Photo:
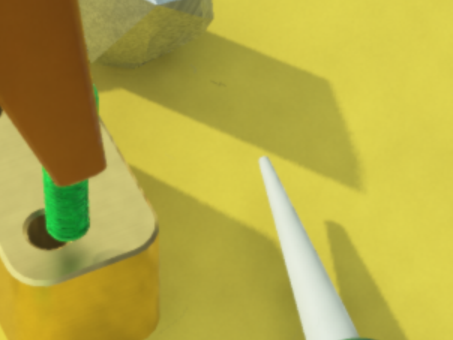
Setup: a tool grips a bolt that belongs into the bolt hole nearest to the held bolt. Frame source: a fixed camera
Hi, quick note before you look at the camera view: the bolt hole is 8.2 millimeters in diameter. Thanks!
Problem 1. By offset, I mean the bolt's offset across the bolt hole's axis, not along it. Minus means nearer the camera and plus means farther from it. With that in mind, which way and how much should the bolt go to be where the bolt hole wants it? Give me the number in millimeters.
+3.1 mm
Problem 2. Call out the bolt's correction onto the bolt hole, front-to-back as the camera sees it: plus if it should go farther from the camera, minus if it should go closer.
+3.1 mm
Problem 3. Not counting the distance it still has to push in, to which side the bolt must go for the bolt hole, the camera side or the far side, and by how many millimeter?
To the far side, 3.1 mm.
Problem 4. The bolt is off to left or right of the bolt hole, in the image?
Right
